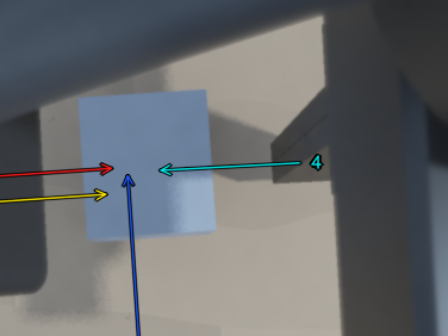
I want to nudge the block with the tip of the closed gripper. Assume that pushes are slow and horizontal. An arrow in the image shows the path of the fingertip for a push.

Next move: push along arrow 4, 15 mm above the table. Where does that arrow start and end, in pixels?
From [299, 162] to [160, 170]

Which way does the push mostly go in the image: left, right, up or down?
left

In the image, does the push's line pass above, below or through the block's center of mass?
Through it

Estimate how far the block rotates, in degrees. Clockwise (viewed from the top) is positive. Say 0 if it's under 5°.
0
